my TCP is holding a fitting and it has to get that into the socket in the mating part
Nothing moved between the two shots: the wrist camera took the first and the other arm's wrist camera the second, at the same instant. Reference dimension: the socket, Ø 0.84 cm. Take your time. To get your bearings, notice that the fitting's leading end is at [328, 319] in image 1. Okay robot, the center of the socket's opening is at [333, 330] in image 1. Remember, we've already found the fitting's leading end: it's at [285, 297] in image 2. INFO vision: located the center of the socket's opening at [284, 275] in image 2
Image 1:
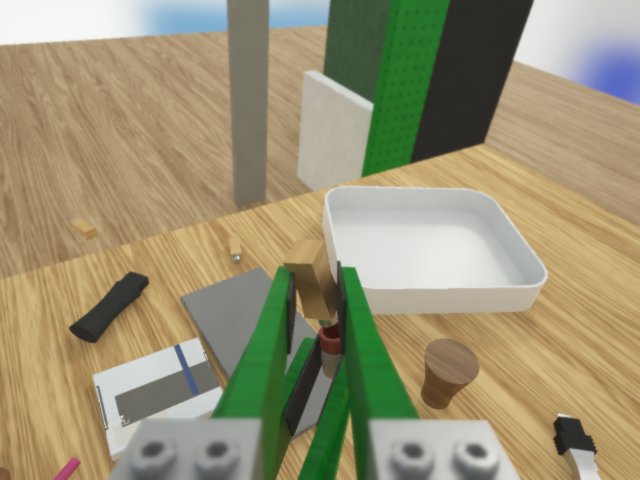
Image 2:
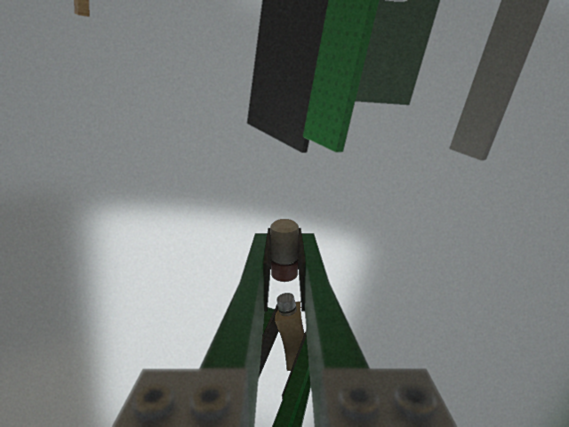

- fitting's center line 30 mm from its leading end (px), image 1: [306, 258]
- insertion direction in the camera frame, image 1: [0.06, 0.81, 0.58]
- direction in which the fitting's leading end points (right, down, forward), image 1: [0.26, 0.79, 0.56]
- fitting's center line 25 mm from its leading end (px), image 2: [295, 345]
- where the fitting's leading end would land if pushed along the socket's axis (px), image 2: [285, 279]
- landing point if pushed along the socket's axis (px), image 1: [329, 336]
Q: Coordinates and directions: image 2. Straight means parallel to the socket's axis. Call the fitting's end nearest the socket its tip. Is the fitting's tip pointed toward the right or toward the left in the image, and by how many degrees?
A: Toward the left, 11°
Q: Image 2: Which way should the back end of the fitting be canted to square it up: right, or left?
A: It should be canted left.
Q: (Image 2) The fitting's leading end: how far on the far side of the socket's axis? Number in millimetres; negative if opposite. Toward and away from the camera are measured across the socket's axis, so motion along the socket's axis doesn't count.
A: -3.3
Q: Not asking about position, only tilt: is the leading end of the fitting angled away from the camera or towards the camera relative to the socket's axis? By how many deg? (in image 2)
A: away, 4°
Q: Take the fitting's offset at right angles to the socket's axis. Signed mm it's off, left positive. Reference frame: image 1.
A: 1.5 mm
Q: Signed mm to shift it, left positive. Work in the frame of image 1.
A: -1.5 mm
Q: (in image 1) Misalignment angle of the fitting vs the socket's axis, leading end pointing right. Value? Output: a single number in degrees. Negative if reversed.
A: 11
